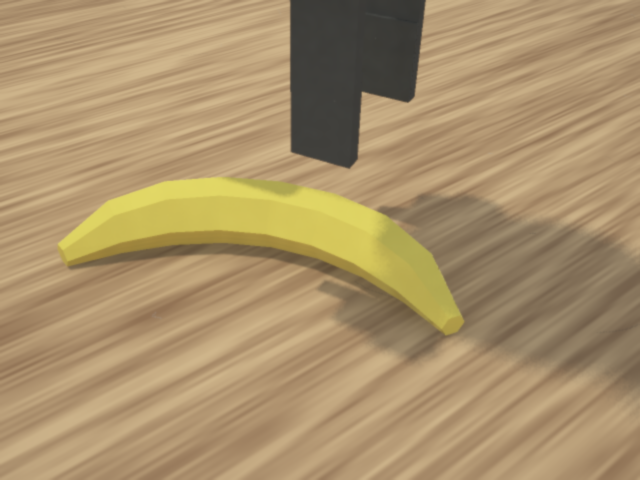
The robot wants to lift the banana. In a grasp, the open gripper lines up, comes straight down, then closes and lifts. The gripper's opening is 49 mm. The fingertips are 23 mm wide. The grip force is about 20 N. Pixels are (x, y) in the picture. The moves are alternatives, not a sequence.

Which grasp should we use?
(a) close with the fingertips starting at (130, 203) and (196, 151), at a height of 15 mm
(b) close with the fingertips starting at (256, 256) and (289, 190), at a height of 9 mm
(b)
